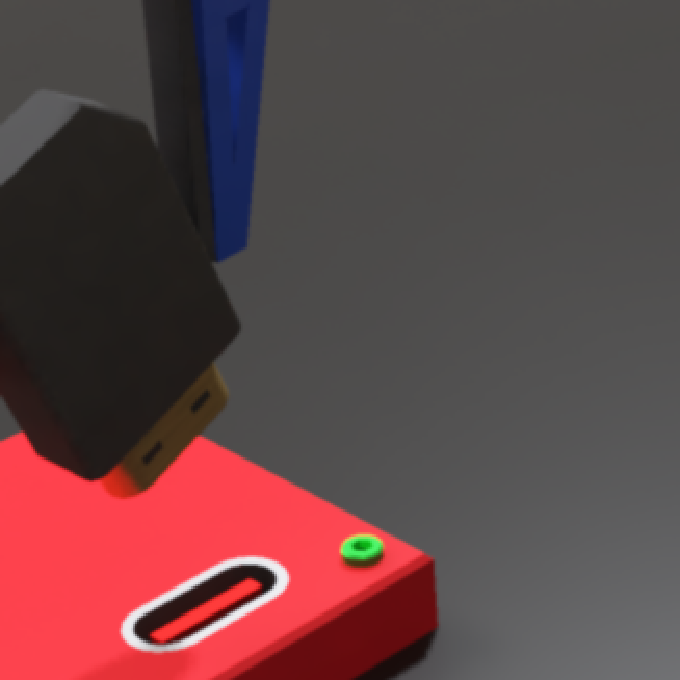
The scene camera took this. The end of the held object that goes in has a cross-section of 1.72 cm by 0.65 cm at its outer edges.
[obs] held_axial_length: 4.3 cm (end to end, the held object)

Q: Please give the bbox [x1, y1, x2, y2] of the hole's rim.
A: [132, 563, 277, 645]
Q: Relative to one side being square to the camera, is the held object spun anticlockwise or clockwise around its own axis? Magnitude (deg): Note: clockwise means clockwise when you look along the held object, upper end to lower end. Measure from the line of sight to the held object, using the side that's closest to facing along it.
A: Anticlockwise, 27°
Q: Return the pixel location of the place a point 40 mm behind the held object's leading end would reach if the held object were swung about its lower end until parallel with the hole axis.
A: [123, 87]
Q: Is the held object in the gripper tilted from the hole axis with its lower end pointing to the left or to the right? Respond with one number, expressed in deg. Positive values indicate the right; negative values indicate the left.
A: 14
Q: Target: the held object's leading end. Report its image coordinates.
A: [166, 438]
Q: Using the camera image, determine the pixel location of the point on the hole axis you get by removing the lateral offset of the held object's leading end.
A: [187, 448]
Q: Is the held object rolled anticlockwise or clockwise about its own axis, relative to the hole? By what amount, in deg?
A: Anticlockwise, 4°
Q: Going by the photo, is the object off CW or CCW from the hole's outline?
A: It's off 4° CCW.
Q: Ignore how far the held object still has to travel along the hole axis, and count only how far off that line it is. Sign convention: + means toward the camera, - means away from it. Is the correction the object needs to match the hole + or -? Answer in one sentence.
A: The correction is +.
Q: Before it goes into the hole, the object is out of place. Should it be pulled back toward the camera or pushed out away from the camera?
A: Pulled back
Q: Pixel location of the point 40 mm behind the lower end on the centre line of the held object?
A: [24, 171]
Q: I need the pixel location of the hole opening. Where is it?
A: [206, 603]
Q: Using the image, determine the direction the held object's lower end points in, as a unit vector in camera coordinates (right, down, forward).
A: [0.20, 0.65, 0.74]
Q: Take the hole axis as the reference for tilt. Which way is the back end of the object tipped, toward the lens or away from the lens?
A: Toward the lens
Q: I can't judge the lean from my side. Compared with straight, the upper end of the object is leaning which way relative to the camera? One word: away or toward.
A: toward
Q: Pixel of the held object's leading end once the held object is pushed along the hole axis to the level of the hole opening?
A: [185, 593]
